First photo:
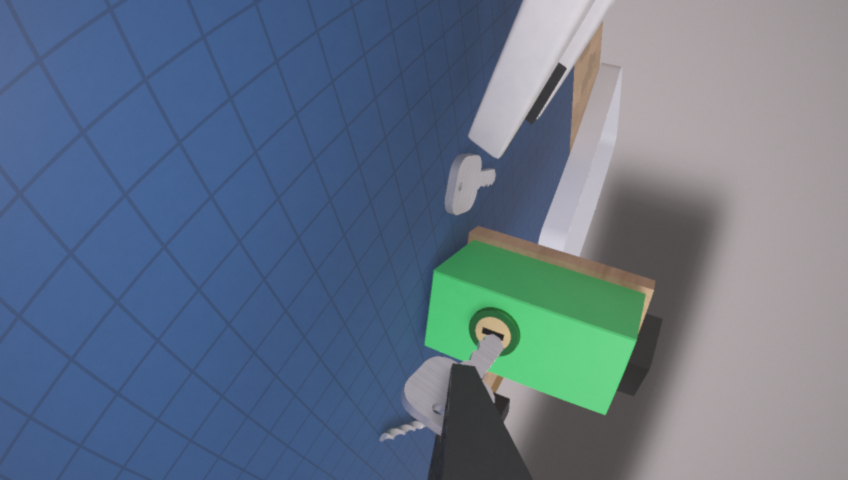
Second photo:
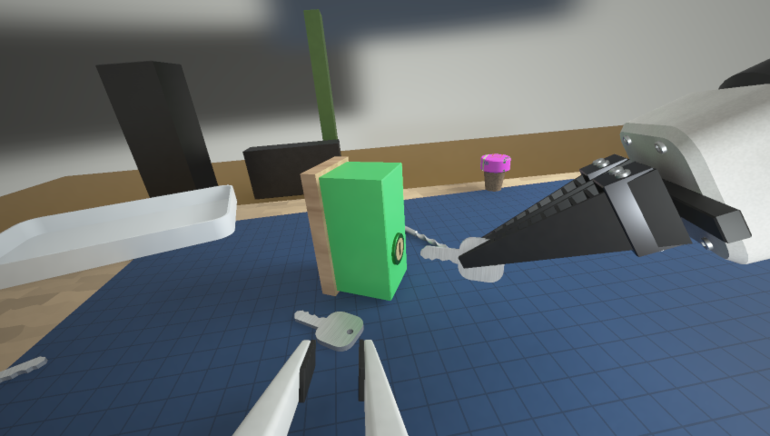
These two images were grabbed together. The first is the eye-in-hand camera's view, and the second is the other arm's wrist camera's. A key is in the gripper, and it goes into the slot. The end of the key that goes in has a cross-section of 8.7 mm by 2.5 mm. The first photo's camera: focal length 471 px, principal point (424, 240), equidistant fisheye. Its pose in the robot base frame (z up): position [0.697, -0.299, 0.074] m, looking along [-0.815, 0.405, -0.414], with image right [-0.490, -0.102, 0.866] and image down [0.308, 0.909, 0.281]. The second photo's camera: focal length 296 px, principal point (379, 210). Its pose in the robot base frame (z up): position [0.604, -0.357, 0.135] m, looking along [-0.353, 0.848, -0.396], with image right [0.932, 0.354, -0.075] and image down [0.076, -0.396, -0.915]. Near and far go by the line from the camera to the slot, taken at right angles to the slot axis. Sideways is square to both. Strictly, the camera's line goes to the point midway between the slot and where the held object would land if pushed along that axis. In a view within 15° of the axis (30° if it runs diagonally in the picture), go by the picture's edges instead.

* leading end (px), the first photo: (495, 338)
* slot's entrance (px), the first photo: (492, 333)
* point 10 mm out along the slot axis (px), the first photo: (482, 346)
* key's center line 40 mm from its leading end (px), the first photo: (439, 408)
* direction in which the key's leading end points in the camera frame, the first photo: [0.51, -0.34, 0.79]
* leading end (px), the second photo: (421, 252)
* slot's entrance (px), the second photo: (399, 248)
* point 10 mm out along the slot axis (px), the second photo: (414, 250)
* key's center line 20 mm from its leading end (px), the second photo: (454, 256)
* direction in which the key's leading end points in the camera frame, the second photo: [-0.95, -0.07, 0.32]
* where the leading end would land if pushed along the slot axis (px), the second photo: (394, 249)
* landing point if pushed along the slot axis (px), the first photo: (511, 317)
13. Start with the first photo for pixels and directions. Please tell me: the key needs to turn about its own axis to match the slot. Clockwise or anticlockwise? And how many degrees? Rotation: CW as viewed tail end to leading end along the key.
anticlockwise, 16°
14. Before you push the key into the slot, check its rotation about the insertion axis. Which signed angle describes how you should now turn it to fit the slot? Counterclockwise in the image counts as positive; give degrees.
+16°
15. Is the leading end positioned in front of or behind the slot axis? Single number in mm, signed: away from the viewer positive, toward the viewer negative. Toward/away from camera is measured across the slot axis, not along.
-11.6
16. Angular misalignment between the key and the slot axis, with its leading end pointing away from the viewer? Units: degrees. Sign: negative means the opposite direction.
-2
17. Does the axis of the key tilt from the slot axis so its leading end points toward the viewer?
yes
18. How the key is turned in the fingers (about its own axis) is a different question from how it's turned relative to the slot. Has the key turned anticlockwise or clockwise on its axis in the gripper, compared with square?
clockwise
